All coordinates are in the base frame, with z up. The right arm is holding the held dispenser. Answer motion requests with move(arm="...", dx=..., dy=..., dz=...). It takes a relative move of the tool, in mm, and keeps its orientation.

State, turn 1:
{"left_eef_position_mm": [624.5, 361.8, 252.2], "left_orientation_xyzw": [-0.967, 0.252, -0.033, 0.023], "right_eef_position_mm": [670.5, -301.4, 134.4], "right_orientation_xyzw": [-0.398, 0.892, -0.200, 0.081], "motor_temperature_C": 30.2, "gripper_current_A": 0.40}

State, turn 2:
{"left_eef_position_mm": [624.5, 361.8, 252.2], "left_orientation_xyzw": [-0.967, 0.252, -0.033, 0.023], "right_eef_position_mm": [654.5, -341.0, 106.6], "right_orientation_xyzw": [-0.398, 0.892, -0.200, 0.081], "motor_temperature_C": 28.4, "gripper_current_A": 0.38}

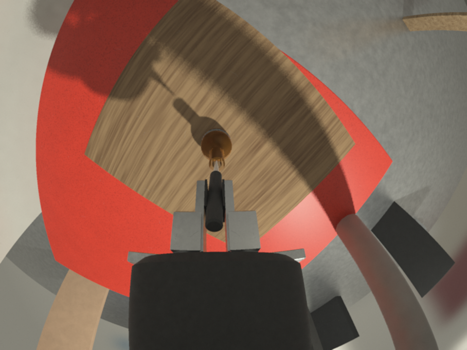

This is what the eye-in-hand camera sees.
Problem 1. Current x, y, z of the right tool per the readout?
[654.5, -341.0, 106.6]
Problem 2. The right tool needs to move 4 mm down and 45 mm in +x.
move(arm="right", dx=45.0, dy=0.0, dz=-4.0)
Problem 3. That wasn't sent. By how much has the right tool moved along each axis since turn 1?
[-16.0, -39.6, -27.8]
